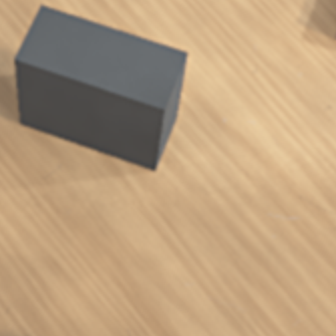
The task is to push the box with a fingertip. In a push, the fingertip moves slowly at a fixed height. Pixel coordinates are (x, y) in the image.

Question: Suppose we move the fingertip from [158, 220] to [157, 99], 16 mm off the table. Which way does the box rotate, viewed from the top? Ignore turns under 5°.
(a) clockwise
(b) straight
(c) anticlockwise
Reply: c
